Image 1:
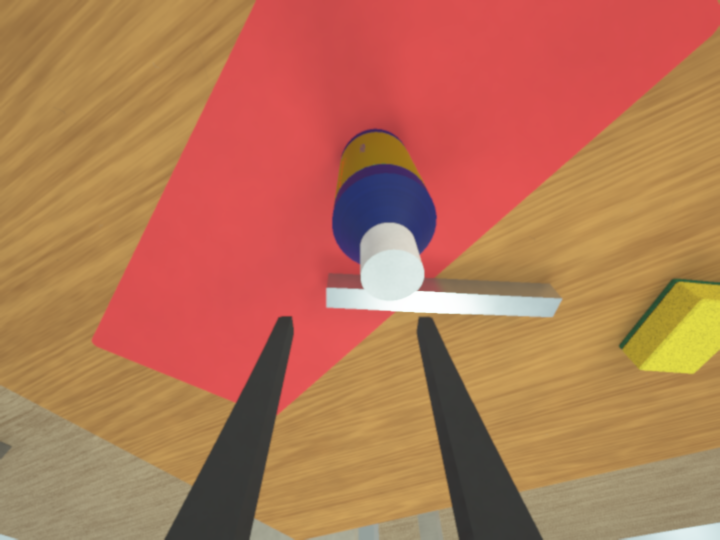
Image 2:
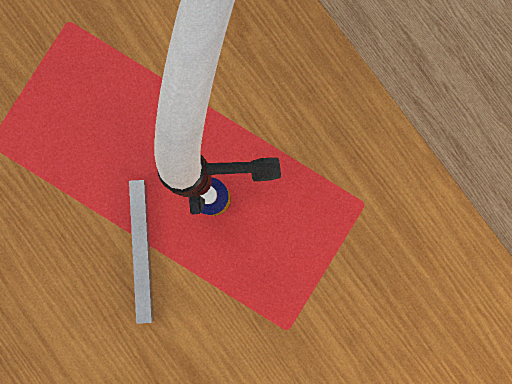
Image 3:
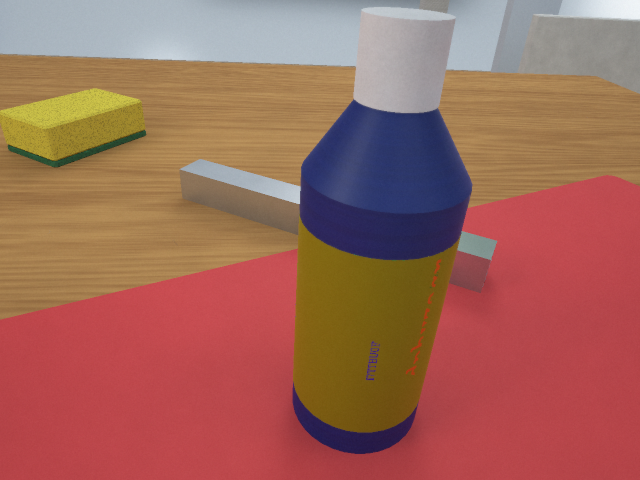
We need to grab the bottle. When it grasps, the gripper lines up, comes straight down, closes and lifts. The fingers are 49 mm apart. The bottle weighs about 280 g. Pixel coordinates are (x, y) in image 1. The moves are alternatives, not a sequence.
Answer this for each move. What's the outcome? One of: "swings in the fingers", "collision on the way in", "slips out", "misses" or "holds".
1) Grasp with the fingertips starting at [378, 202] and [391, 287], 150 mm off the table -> holds
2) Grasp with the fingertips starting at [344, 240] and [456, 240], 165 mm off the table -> slips out
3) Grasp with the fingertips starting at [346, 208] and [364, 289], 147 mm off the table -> slips out
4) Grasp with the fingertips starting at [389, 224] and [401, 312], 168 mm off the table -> holds
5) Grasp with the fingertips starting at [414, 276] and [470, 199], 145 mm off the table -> misses
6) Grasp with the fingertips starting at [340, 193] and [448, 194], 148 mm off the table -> misses
